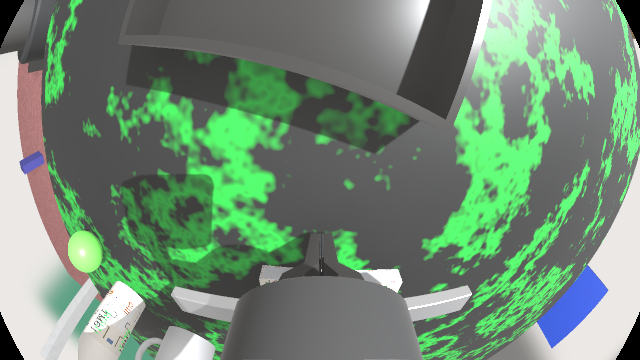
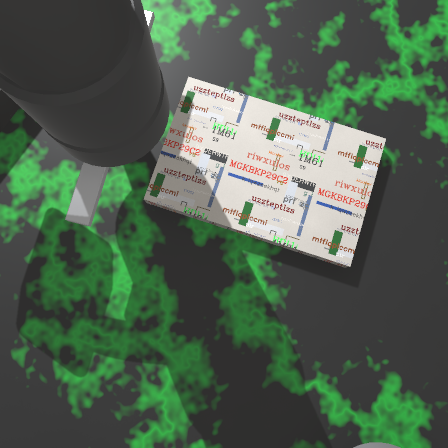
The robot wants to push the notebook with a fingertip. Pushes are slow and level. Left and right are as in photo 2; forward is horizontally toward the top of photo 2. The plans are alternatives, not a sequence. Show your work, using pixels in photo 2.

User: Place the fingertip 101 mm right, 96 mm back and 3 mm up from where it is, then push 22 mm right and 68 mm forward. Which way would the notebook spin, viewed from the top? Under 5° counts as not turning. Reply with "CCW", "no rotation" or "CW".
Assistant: Center of mass: [265, 171]
Path: [280, 282] to [311, 179]
Looking along the push, its line passes 31 mm right of the center of mass.
Pushing on the right turns it counterclockwise.
Answer: CCW

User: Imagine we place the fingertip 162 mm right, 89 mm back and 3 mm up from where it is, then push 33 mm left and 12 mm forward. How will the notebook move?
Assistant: Center of mass: [265, 171]
Path: [374, 272] to [322, 253]
Looking along the push, its line passes 40 mm left of the center of mass.
Pushing on the left turns it clockwise.
Answer: It slides, and turns clockwise by about 10° (seen from above).
